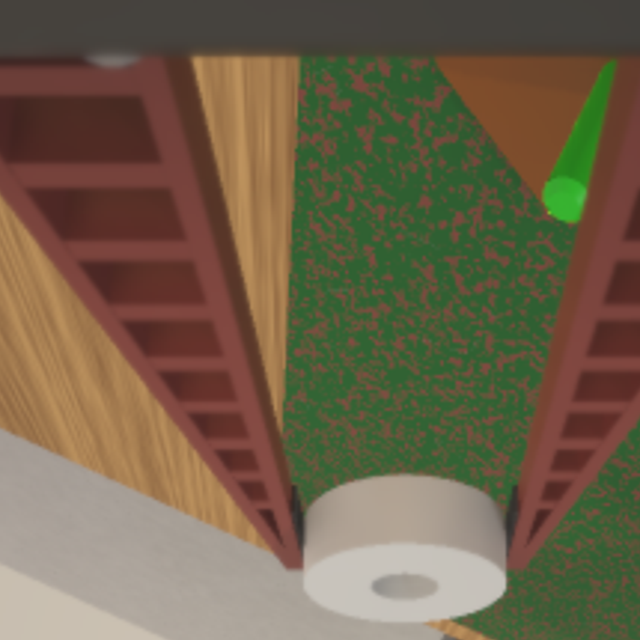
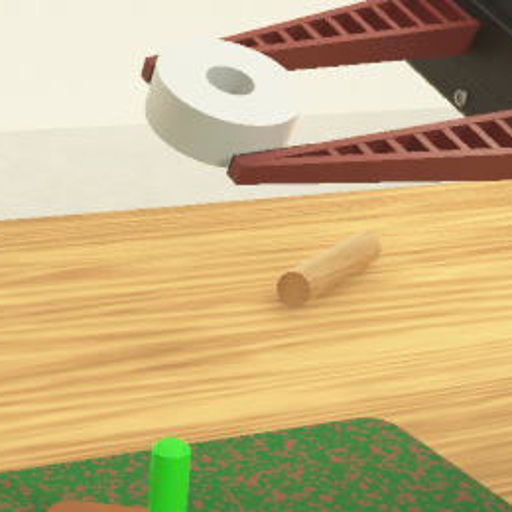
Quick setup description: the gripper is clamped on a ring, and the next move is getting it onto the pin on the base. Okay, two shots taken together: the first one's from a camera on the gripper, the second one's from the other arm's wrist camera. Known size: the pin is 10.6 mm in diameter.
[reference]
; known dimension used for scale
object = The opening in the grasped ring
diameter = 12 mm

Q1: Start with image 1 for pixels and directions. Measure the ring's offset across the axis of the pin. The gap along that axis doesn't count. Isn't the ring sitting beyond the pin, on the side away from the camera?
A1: No
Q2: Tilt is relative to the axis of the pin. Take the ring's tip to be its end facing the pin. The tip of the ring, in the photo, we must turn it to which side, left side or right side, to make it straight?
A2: right
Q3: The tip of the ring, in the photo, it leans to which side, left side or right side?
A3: left
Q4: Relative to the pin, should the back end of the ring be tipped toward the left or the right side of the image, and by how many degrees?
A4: Toward the left side, 23 degrees
